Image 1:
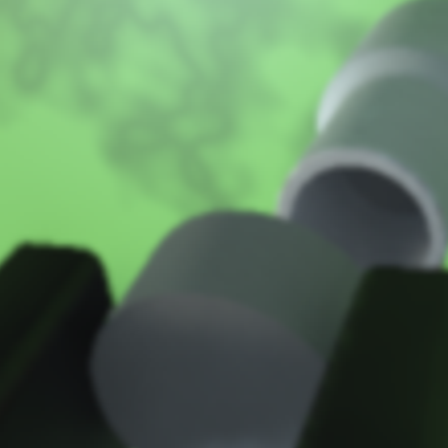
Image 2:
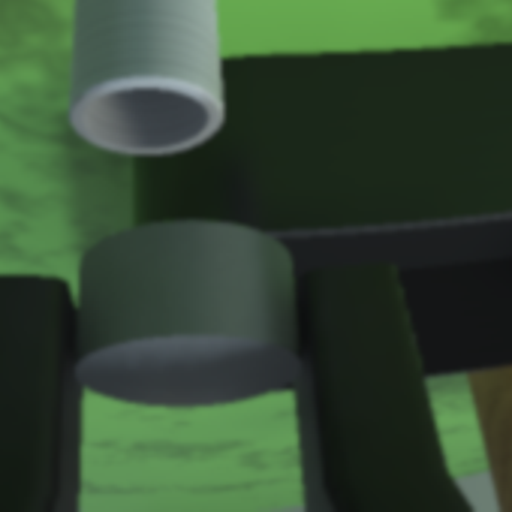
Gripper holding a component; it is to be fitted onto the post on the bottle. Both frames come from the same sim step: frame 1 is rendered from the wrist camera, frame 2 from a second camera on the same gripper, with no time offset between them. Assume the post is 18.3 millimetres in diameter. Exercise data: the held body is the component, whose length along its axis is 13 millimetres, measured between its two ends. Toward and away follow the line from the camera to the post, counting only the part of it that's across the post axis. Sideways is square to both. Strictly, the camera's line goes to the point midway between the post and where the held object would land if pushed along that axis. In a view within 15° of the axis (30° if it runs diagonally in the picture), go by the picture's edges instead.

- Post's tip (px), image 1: (359, 231)
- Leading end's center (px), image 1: (263, 316)
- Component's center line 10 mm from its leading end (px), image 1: (230, 386)
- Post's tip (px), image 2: (145, 120)
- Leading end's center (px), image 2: (185, 268)
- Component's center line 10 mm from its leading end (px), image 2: (187, 350)
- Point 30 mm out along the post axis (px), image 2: (148, 362)
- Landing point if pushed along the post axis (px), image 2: (180, 122)
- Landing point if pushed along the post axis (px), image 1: (320, 222)

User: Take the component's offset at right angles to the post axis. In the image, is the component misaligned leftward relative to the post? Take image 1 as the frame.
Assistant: Yes

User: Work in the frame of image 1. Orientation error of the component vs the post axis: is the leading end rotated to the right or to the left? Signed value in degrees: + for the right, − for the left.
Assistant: -3

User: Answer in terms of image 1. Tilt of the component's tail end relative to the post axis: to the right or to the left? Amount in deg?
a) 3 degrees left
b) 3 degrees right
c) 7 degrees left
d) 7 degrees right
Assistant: b

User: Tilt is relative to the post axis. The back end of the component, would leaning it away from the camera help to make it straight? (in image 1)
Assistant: No

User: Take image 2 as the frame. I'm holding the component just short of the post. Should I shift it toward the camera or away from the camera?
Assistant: I should shift it toward the camera.
